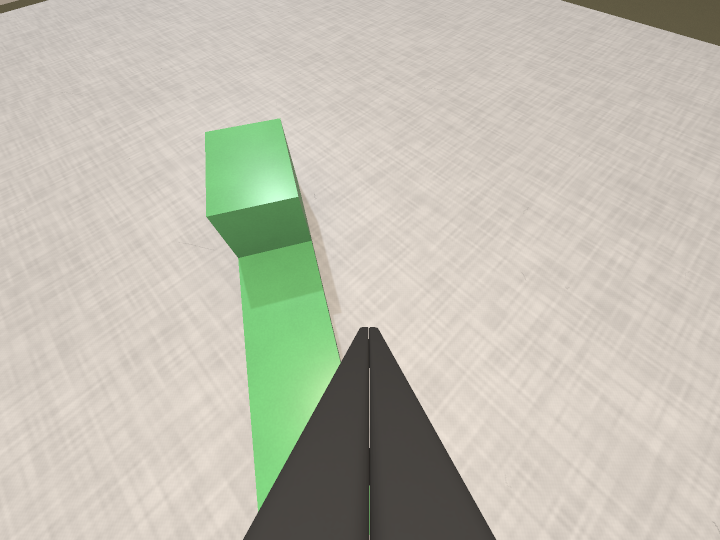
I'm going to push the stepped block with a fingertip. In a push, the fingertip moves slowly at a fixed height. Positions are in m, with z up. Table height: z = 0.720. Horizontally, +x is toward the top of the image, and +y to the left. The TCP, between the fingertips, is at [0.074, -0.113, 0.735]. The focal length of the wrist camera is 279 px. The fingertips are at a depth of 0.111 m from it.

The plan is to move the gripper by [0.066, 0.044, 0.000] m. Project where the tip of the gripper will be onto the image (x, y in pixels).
[281, 205]

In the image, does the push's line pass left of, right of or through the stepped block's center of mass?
Right of it

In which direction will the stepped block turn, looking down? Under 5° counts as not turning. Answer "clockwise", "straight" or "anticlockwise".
anticlockwise

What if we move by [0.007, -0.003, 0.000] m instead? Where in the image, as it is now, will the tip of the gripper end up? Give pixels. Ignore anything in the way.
[376, 315]

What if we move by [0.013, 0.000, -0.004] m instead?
[368, 305]

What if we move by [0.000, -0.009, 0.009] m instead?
[393, 324]

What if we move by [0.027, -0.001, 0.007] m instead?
[371, 262]

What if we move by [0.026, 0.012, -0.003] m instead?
[340, 277]
